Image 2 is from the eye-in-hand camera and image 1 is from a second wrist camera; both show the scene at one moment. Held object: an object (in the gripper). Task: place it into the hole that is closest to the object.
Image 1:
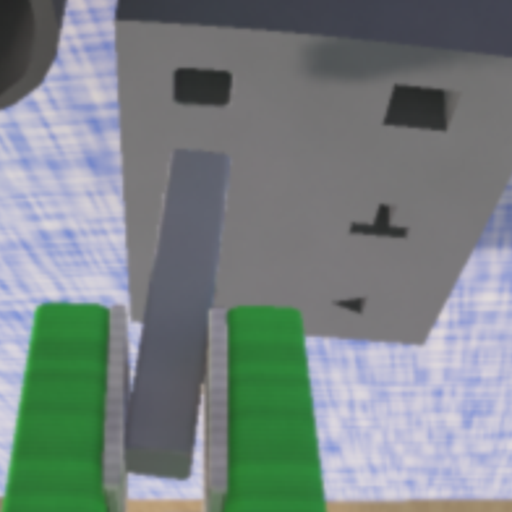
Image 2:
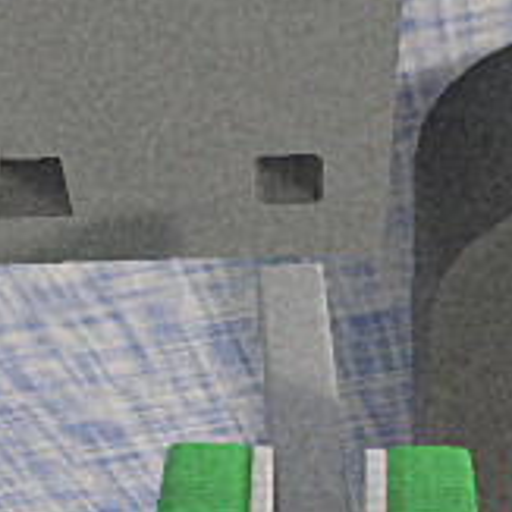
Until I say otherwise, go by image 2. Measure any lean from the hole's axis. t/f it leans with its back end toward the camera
false
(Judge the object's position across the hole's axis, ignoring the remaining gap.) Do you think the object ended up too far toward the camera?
No
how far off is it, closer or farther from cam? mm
farther, 1.0 mm
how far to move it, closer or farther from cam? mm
closer, 1.0 mm
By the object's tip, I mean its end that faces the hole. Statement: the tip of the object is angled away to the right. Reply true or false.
false
